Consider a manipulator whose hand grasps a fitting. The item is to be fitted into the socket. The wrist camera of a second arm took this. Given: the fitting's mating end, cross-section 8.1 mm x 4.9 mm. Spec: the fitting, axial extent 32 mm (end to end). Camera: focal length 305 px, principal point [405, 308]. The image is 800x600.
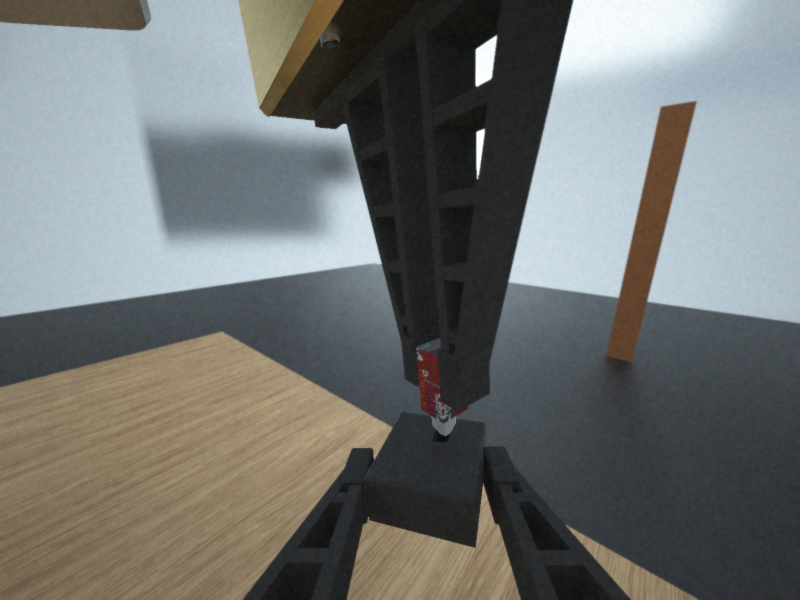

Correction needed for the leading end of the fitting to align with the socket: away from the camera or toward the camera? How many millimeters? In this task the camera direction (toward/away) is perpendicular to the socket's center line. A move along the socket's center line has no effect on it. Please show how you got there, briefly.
Leading end at [446, 432], socket at [442, 434]
Gap along the axis ≈ 0.5 mm
Pushed straight in, it lands at [446, 434]
Its miss has a component of 0.6 px away from the camera
Scale that way ≈ 1.98 px/mm
Offset = 0.6 / 1.98 = 0.3 mm
=> toward, 0.3 mm
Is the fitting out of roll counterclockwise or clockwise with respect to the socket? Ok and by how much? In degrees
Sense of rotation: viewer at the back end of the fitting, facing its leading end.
clockwise, 34°
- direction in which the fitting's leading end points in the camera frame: [0.09, 0.96, 0.27]
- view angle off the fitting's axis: 52°
